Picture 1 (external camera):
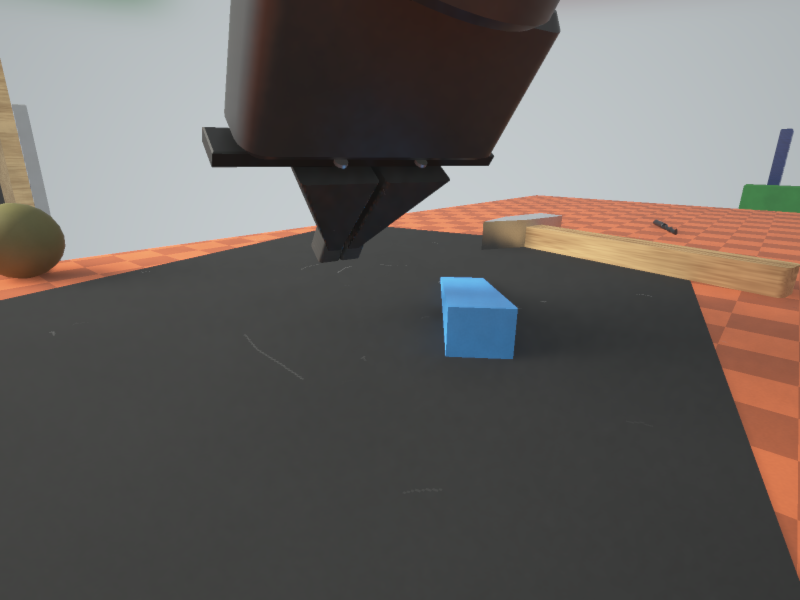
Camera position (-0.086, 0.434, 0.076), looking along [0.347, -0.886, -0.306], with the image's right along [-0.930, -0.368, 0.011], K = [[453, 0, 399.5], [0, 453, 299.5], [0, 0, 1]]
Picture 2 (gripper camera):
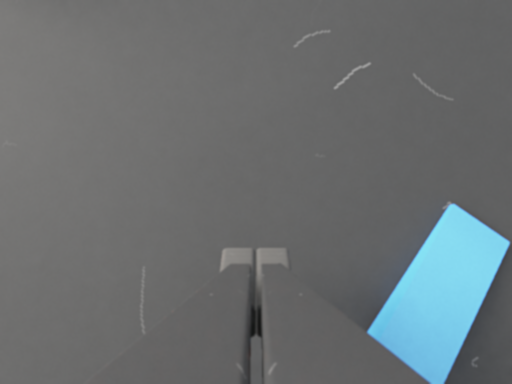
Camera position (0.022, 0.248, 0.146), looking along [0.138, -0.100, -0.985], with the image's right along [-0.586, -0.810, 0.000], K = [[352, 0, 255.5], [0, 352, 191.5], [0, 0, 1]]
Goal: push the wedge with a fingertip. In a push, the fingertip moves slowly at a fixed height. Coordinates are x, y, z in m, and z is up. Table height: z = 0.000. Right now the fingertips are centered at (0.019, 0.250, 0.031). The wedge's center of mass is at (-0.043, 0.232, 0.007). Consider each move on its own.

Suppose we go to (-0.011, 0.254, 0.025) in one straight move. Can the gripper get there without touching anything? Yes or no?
Yes

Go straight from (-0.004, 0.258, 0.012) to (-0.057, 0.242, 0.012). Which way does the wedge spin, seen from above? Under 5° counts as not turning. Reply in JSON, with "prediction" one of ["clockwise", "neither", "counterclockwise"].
{"prediction": "counterclockwise"}

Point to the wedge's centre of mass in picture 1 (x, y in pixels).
(471, 306)

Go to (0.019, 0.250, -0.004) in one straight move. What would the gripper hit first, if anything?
The table

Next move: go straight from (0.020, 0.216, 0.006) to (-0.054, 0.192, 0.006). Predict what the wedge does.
It slides, and turns clockwise by about 40° (seen from above).

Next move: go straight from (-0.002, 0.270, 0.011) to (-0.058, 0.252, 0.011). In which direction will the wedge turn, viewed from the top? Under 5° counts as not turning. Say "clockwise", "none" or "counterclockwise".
counterclockwise

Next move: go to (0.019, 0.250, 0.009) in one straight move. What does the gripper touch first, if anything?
Nothing

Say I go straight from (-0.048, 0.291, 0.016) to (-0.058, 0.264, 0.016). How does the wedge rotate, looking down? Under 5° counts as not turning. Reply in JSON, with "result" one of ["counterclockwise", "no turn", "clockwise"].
{"result": "counterclockwise"}

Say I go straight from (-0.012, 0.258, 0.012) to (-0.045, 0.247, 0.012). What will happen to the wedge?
It slides, and turns counterclockwise by about 25° (seen from above).

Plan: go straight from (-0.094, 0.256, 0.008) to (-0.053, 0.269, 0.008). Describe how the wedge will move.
It slides, and turns clockwise by about 20° (seen from above).

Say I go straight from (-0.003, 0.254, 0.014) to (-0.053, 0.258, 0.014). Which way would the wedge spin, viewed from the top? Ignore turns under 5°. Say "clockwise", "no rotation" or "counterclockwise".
counterclockwise

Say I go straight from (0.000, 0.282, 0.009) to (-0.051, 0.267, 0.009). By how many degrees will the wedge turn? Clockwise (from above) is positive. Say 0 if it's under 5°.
-28
